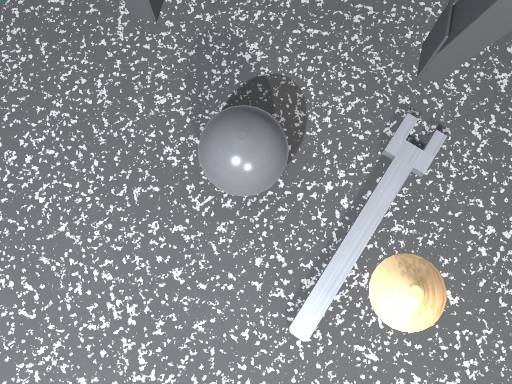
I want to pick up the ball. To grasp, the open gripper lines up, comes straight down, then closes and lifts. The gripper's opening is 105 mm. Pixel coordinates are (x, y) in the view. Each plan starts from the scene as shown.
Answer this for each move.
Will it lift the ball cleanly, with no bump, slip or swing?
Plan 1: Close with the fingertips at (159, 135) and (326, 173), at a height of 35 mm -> Yes
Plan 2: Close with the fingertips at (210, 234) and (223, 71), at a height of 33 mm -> Yes
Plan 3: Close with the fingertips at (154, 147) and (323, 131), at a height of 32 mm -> Yes
